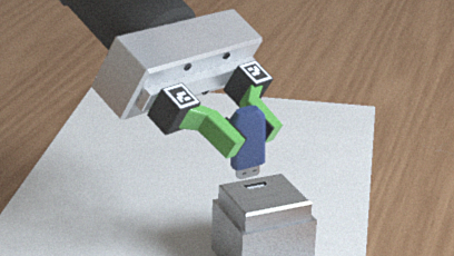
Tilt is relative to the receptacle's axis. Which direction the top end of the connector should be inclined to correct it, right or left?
It should be inclined to the right.
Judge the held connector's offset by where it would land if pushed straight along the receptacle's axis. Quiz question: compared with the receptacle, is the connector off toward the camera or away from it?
Toward it
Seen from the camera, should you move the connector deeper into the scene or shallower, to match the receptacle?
Deeper
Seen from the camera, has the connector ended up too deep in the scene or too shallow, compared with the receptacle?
Too shallow
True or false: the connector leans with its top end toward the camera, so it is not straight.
True
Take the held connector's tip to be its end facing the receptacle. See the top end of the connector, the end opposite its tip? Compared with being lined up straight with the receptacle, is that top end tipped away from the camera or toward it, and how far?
Toward the camera, 13 degrees.
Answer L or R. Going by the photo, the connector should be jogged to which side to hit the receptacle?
R
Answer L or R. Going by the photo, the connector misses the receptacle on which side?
L
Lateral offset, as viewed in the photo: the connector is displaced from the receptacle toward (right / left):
Left
